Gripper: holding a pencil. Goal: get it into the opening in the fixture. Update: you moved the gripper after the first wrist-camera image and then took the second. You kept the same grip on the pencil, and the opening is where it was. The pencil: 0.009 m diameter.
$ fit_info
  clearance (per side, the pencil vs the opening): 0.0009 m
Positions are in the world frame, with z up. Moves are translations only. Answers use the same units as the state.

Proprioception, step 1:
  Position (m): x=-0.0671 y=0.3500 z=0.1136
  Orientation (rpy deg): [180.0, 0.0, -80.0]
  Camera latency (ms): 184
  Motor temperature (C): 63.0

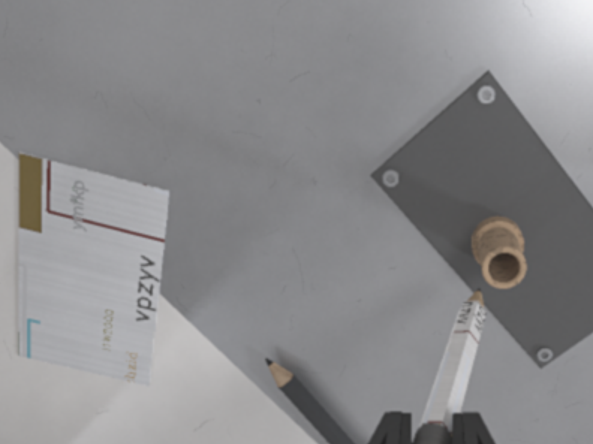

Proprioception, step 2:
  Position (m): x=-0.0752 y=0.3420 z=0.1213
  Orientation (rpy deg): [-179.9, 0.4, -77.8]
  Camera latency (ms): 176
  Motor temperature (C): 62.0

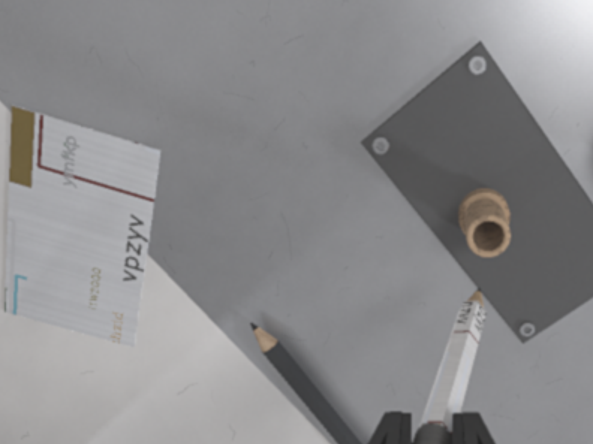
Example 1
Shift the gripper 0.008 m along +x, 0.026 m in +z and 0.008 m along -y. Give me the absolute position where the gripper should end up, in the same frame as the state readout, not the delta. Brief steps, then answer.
Now at x=-0.0752 y=0.3420 z=0.1213
Move by x=0.0080 y=-0.0080 z=0.0260
x: -0.0752 + 0.0080 = -0.0672
y: 0.3420 - 0.0080 = 0.3340
z: 0.1213 + 0.0260 = 0.1473
=> x=-0.0672 y=0.3340 z=0.1473
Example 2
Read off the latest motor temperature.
62.0 C
